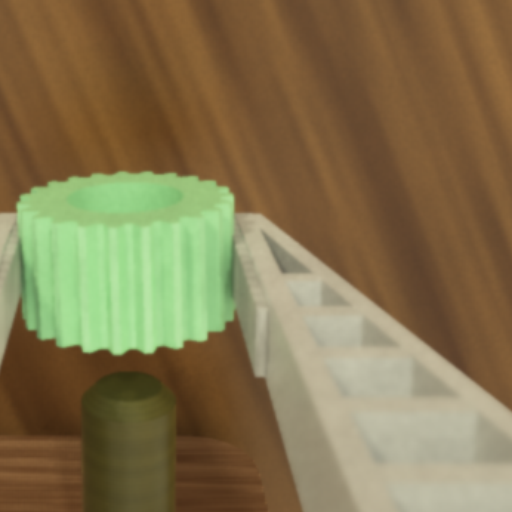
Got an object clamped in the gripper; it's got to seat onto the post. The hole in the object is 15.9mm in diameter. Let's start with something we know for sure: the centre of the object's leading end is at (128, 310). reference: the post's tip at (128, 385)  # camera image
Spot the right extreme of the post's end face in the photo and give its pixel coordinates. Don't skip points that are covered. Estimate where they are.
(161, 385)

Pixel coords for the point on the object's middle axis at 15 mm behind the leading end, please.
(125, 204)

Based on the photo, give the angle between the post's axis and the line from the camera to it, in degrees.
63.8 deg

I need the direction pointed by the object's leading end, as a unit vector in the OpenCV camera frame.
[0.03, 0.99, 0.15]

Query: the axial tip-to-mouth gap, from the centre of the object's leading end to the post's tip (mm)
10.4 mm

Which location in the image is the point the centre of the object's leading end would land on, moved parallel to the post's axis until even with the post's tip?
(128, 381)

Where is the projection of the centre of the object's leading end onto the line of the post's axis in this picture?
(128, 314)

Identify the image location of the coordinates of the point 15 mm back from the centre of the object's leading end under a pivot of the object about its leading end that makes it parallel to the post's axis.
(129, 205)

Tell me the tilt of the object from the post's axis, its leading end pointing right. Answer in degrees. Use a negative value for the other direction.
+1.8

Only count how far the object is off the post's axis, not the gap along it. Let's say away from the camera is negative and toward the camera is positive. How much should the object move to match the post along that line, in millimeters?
+1.3 mm

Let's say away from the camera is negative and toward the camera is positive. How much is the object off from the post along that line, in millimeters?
-1.3 mm
